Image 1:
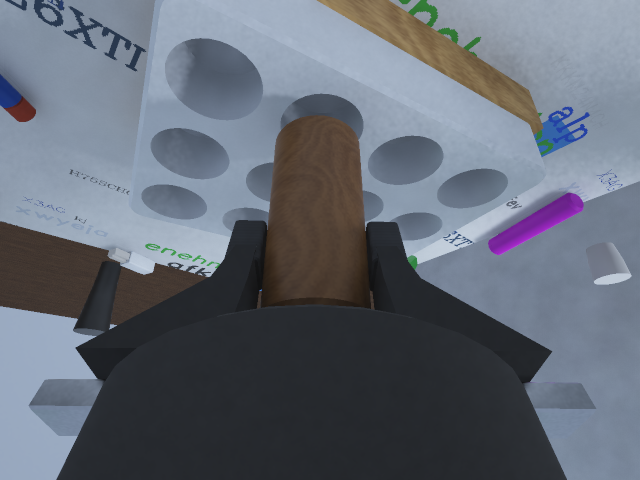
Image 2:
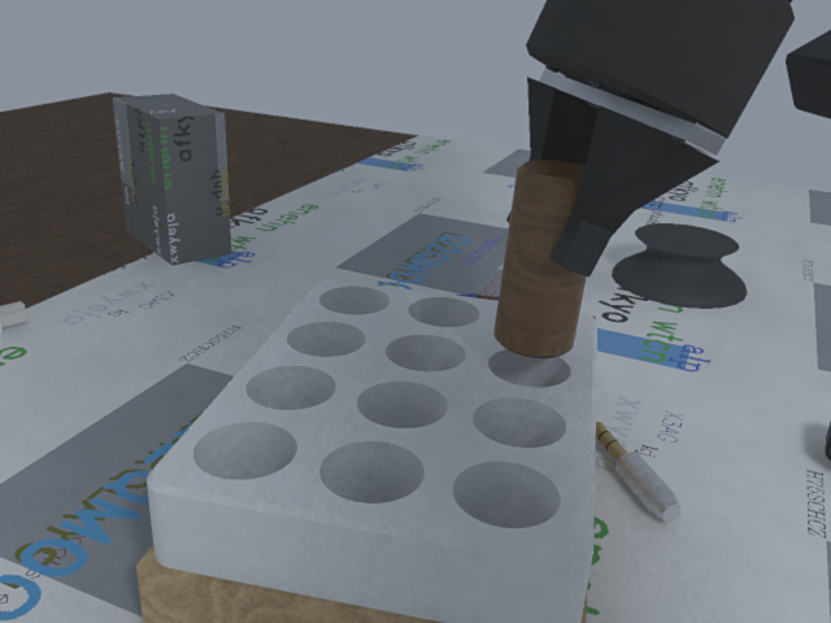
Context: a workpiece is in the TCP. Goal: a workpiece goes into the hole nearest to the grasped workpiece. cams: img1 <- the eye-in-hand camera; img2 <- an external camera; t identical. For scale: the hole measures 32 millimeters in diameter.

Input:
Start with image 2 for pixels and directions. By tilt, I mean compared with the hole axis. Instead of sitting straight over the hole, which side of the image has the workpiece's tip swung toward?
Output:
Left

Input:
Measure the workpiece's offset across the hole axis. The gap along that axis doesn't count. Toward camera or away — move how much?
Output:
1.9 mm toward the camera.

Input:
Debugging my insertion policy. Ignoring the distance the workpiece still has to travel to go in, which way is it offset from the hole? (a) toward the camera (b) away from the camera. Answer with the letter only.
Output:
b
